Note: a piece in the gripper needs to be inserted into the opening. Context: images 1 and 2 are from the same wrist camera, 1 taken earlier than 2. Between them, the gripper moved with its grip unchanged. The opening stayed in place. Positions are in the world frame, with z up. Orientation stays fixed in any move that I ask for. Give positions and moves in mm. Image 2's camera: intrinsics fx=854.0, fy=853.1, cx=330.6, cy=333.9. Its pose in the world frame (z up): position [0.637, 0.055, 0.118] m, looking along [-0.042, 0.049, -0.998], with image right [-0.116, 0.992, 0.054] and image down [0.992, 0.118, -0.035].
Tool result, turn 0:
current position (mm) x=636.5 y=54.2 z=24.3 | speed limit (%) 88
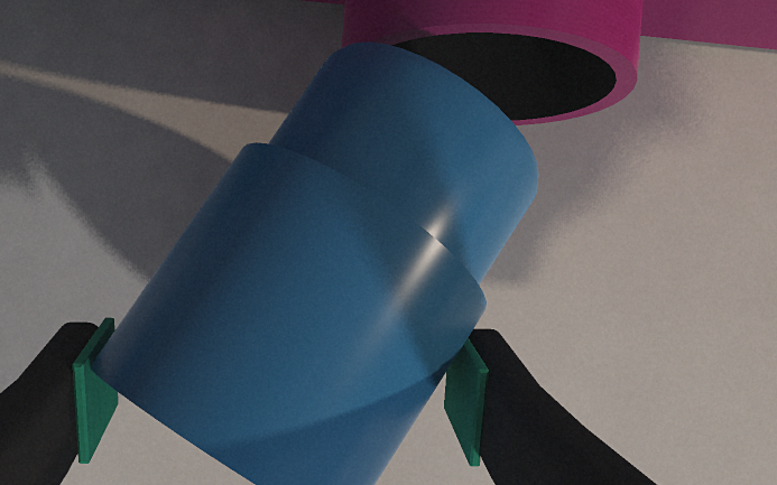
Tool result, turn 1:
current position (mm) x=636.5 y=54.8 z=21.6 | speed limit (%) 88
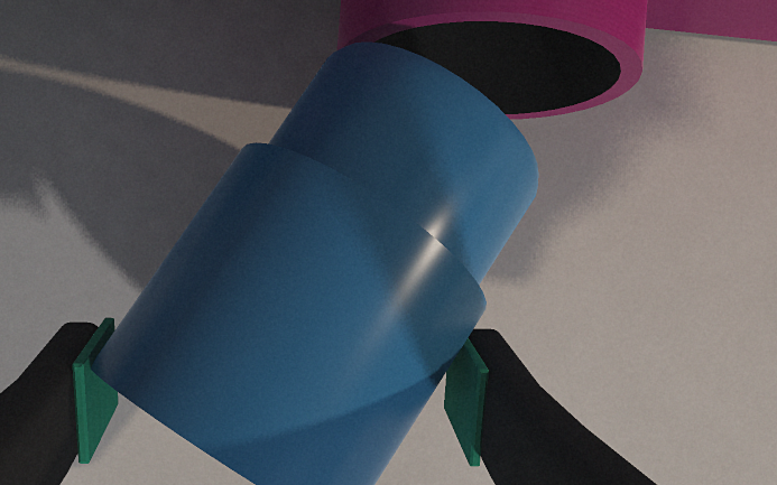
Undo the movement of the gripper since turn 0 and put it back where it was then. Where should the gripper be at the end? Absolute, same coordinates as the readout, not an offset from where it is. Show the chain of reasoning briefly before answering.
Now at x=636.5 y=54.8 z=21.6
Move by x=0.0 y=-0.6 z=2.7
x: 636.5 + 0.0 = 636.5
y: 54.8 - 0.6 = 54.2
z: 21.6 + 2.7 = 24.3
So: x=636.5 y=54.2 z=24.3
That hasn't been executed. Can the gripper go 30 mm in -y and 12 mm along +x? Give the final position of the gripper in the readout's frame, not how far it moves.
x=648.5 y=24.8 z=21.6
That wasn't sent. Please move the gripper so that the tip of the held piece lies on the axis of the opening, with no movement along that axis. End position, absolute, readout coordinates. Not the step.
x=636.3 y=60.4 z=18.9
